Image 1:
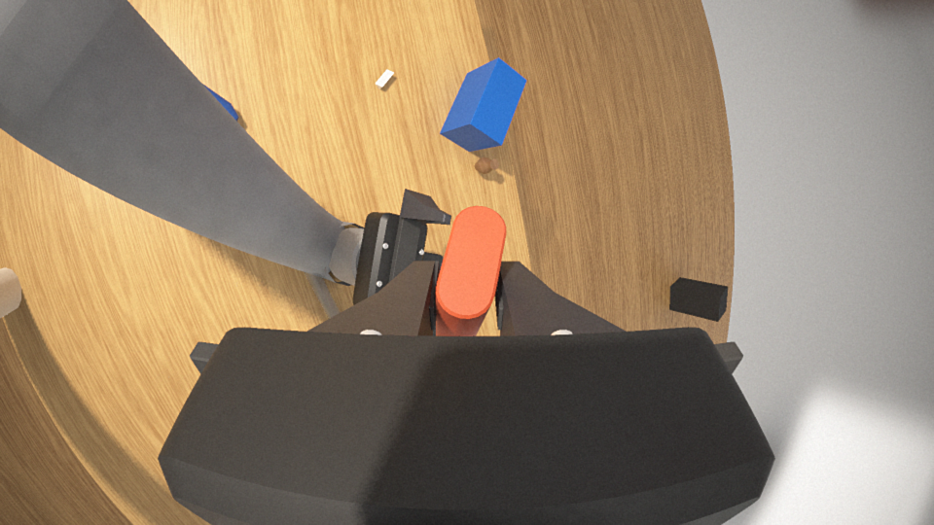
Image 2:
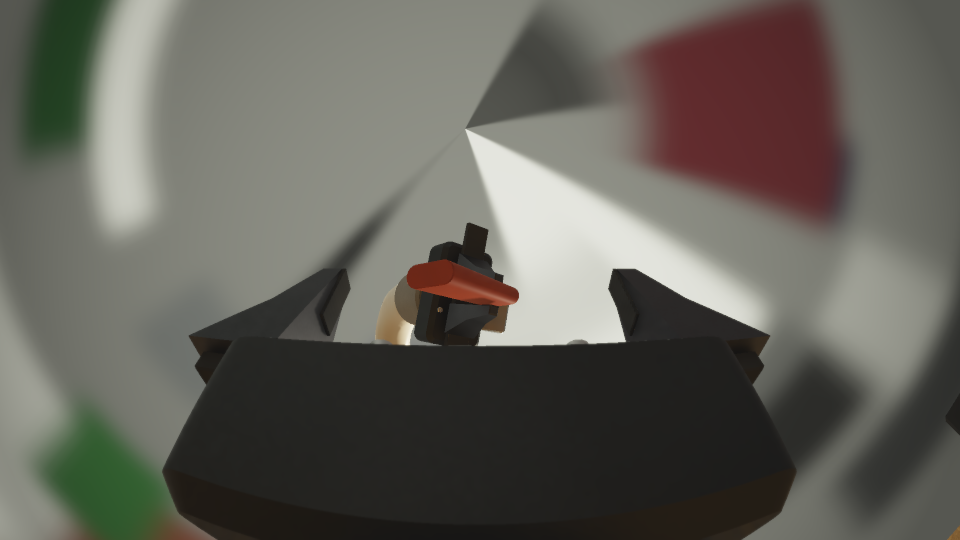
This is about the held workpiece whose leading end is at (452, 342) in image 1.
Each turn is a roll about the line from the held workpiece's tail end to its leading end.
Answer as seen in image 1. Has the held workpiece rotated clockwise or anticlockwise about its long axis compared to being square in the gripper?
Clockwise

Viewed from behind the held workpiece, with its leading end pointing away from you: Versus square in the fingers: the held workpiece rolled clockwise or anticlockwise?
Clockwise
